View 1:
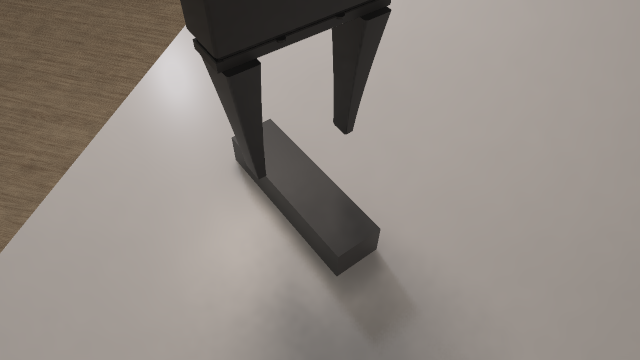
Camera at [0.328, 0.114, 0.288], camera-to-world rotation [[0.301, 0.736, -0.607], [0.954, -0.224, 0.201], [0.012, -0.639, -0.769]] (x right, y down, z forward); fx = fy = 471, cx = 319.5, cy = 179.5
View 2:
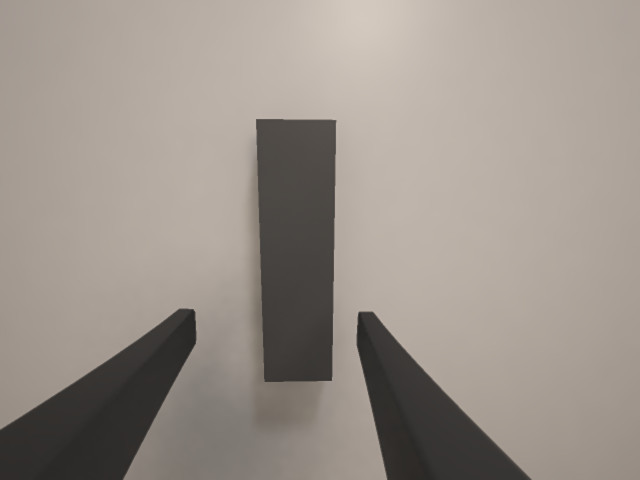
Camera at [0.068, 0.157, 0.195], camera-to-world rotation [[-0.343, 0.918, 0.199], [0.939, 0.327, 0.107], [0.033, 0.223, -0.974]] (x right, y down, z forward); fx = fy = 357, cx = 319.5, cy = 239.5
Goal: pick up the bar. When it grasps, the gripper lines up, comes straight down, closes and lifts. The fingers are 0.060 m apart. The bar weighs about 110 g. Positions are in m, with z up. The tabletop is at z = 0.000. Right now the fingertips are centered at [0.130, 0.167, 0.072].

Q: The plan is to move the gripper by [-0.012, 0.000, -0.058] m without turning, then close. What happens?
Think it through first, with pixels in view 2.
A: Open fingertips: [236, 253] and [351, 256]
Their height above the table: 0.014 m
Way in: clear.
The fingers overlap it by 0.012 m from their tips.
Width at the pads: 0.036 m
Once gripped, the pads press on it head-on.
Weight: about 110 g
Center of mass: [298, 254], 0.001 m horizontally from the middle of where it's gripped
The pads can hold that.
Answer: It's held firmly, and lifts cleanly.
